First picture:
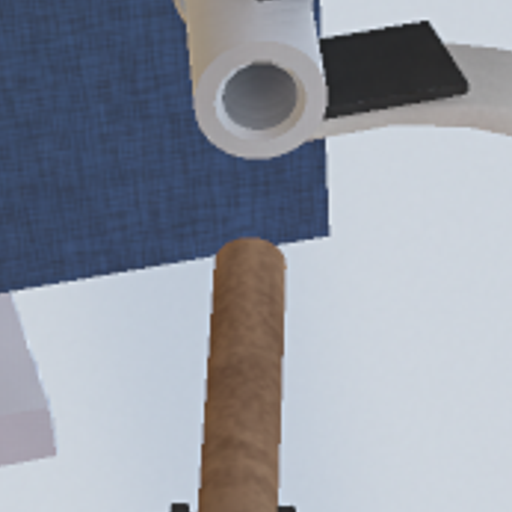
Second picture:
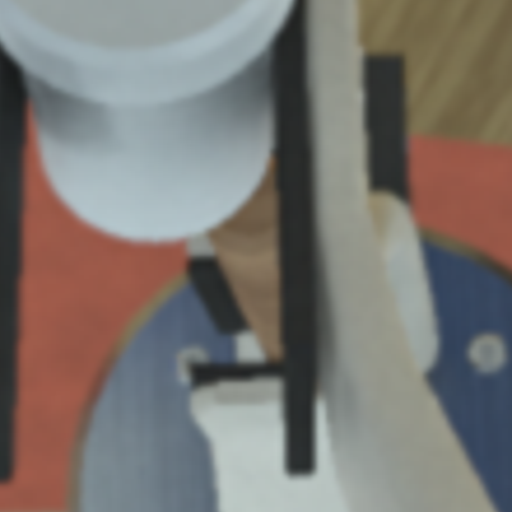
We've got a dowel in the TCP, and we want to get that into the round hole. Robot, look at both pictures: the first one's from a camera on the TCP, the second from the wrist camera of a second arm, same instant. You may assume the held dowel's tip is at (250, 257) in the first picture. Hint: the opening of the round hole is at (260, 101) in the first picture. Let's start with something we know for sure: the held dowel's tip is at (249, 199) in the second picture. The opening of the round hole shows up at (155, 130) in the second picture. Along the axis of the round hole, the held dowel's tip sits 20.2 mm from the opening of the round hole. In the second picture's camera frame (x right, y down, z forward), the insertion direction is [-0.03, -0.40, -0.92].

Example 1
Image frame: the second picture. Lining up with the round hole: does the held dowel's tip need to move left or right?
Left

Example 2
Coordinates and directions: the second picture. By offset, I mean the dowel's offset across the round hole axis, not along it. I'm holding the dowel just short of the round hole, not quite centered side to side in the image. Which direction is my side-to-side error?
Rightward.

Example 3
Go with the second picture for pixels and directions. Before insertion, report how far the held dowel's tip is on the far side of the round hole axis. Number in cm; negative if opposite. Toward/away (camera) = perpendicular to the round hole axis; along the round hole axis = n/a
0.2

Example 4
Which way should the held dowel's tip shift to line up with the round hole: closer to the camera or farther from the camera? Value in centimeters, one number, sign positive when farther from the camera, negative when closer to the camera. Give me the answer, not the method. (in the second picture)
-0.2

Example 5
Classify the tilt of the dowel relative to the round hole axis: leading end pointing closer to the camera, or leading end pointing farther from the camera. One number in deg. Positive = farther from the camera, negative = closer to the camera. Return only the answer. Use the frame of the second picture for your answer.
-6

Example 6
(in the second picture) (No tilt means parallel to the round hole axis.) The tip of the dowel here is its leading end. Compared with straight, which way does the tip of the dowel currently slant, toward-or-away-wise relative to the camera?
Toward the camera

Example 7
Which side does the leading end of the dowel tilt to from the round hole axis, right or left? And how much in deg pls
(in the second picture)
5° left

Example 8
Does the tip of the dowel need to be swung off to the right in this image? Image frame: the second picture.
Yes.
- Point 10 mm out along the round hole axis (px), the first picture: (267, 153)
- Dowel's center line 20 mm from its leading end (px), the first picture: (243, 394)
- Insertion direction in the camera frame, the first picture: [-0.07, -0.78, 0.62]
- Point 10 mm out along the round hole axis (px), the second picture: (161, 185)
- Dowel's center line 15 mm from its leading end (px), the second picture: (267, 246)
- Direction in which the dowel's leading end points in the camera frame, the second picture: [-0.11, -0.29, -0.95]
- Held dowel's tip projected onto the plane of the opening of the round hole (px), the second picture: (246, 90)
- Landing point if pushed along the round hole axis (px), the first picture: (237, 148)

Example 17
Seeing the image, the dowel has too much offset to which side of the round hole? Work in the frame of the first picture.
The left
